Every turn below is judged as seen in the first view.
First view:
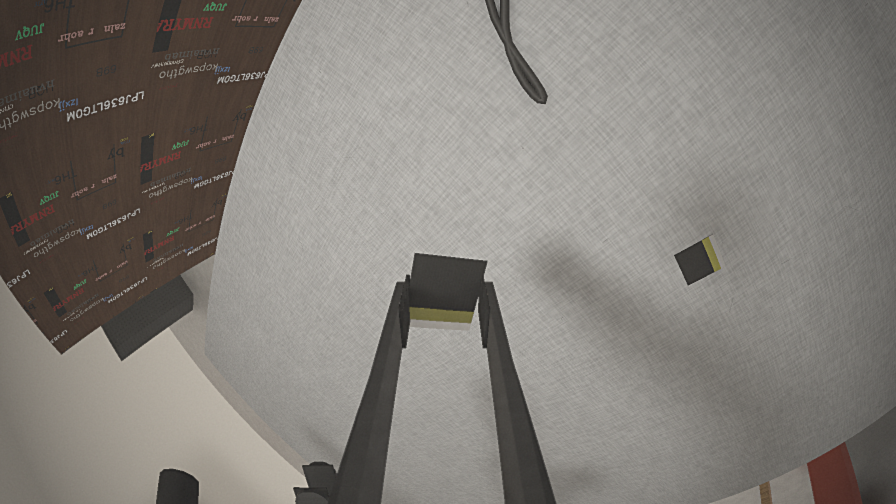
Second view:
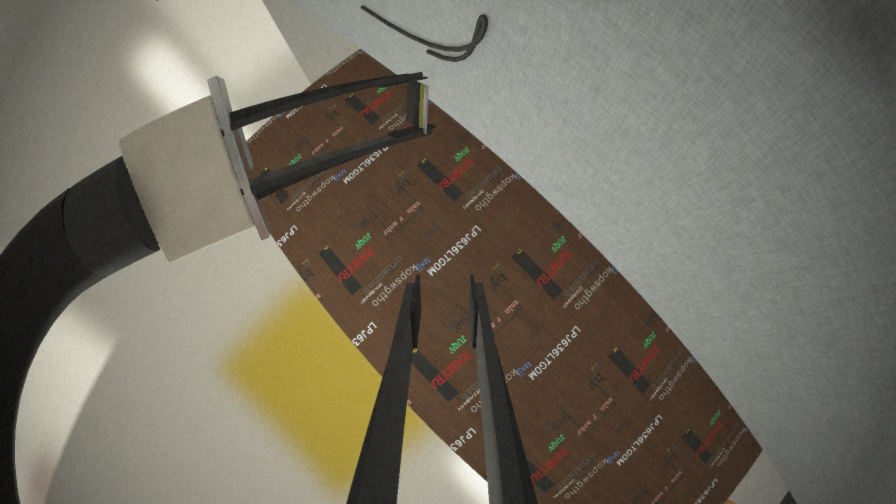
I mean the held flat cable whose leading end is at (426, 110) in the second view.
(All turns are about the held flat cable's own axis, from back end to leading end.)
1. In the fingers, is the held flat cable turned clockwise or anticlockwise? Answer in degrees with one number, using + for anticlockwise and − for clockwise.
9

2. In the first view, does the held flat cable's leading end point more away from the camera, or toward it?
away

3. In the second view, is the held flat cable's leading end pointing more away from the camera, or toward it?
toward
